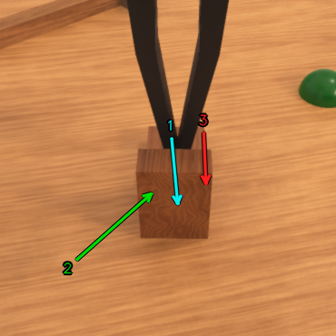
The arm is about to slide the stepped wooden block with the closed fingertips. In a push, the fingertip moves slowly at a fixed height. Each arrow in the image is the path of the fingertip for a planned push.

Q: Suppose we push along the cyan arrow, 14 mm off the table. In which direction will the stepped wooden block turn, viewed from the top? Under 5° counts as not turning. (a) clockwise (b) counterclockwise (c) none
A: c
